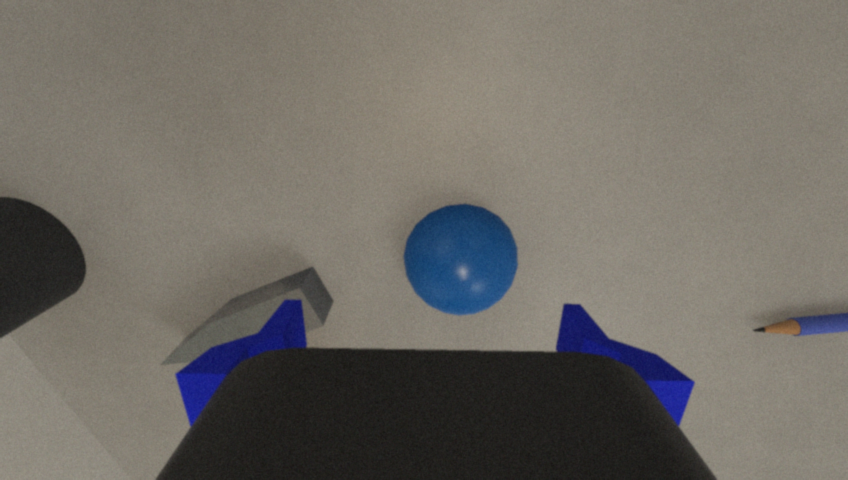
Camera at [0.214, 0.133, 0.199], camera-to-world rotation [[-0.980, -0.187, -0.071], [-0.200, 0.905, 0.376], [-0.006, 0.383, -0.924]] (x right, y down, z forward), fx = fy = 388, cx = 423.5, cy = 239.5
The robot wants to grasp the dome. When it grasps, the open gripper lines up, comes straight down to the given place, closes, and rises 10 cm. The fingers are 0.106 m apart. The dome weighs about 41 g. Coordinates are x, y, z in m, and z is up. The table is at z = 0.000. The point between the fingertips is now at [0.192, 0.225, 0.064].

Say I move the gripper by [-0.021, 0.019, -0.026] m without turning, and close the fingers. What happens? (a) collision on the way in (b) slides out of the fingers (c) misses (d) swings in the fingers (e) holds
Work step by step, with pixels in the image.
Open fingertips: [358, 331] and [570, 335]
Their height above the table: 0.038 m
Way in: clear.
Between the pads: nothing. They close 0.008 m short of it.
Answer: c
